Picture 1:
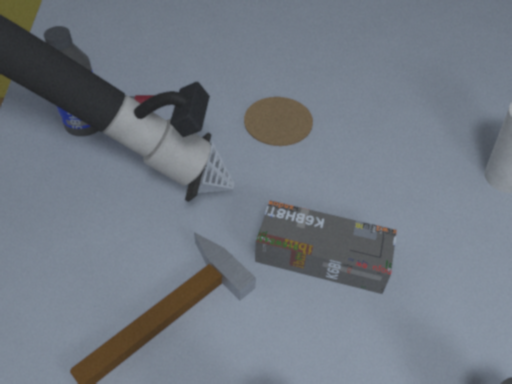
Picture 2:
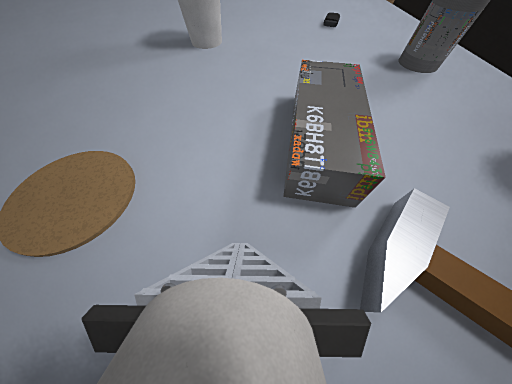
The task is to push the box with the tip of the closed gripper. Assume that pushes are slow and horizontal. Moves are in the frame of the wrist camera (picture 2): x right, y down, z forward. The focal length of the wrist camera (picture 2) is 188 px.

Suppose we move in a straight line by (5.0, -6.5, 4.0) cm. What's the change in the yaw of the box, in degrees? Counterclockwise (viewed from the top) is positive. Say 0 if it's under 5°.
0

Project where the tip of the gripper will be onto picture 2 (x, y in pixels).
(304, 154)

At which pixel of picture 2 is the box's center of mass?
(325, 124)

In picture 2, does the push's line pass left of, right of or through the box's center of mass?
Through it

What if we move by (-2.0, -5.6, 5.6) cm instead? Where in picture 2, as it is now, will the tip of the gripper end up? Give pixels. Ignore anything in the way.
(223, 167)

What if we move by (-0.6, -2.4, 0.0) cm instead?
(230, 206)
